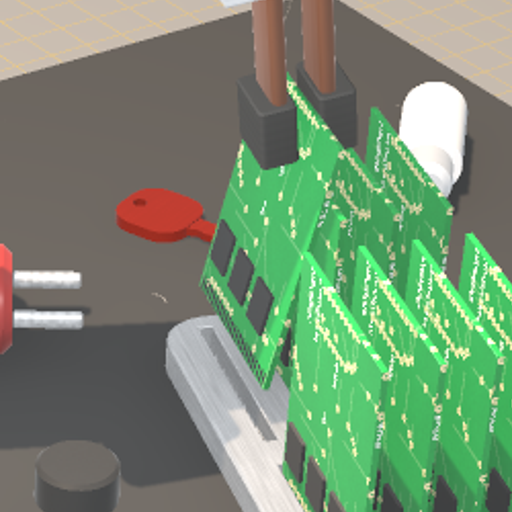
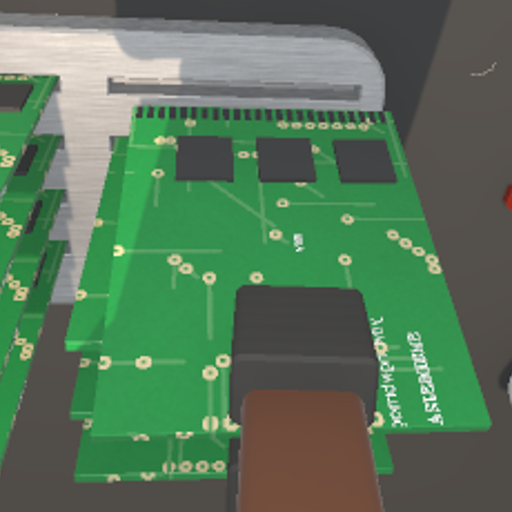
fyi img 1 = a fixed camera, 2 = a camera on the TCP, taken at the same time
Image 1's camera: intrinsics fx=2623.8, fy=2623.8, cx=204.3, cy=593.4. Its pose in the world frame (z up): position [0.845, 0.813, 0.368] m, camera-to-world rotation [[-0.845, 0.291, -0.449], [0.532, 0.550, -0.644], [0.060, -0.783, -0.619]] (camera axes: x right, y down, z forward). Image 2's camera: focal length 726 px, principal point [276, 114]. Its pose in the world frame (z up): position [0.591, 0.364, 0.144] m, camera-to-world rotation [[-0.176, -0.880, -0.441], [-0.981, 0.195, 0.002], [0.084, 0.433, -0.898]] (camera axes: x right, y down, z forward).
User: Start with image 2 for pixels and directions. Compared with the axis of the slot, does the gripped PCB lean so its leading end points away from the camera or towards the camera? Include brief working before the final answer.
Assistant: Leading end at [264, 111]
30 mm back along its center line: [275, 226]
If it were straight, that would be at [277, 194]
The difference has a component of 34.2 px away from the camera
At about 5.35 px/mm, that's 34.2 / 5.35 = 6.4 mm
Its back end leans asin(6.4 / 30) = 12° that way, so its leading end points towards the camera
Final answer: Towards
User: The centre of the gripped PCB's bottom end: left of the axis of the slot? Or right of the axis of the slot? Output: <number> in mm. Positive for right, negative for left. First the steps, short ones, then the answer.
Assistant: Leading end at [264, 111], slot at [236, 90]
Gap along the axis ≈ 10.1 mm
Pushed straight in, it lands at [260, 89]
Its miss has a component of 23.9 px right
Scale that way ≈ 4.9 px/mm
Offset = 23.9 / 4.9 = 4.9 mm
Final answer: 4.9
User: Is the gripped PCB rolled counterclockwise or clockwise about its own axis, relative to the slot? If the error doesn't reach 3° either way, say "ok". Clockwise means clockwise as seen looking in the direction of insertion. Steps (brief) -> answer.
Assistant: Across its leading end, its midline runs from [136, 108] to [386, 114]
Matched to the slot, that would run from [136, 108] to [386, 114]
So it's rolled about 0°
Final answer: ok
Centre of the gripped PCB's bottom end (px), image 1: [232, 336]
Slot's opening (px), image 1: [237, 381]
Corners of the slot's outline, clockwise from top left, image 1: [199, 327], [212, 326], [278, 438], [264, 440]
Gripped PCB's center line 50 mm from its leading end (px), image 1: [288, 155]
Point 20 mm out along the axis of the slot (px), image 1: [243, 312]
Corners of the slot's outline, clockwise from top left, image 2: [108, 78], [360, 86], [358, 101], [109, 94]
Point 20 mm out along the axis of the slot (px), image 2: [240, 135]
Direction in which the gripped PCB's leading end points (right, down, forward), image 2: [-0.08, -0.62, 0.78]
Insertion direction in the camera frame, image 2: [-0.08, -0.43, 0.90]
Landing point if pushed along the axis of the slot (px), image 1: [230, 371]
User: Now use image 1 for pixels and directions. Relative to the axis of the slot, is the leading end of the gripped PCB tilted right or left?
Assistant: Left
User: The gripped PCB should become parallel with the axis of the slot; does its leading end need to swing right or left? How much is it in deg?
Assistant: Right, 11°
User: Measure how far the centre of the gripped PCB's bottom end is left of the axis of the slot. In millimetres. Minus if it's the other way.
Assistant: 2.0
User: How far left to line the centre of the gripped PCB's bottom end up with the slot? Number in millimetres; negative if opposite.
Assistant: -2.0
